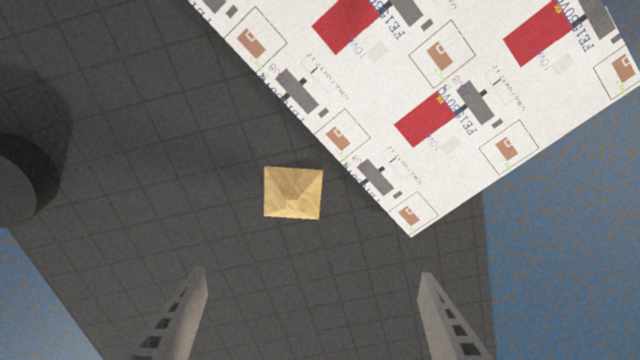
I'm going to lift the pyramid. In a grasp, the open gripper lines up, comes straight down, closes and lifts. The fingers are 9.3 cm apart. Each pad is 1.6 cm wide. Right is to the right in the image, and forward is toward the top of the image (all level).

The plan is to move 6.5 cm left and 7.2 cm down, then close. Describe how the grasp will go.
A finger hits the pyramid on the way in.

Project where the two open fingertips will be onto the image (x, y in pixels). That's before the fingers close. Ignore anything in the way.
(128, 199) and (284, 203)

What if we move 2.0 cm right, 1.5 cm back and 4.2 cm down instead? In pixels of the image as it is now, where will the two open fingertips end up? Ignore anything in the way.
(265, 250) and (435, 255)

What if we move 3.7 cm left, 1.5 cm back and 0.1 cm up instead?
(127, 308) and (334, 313)
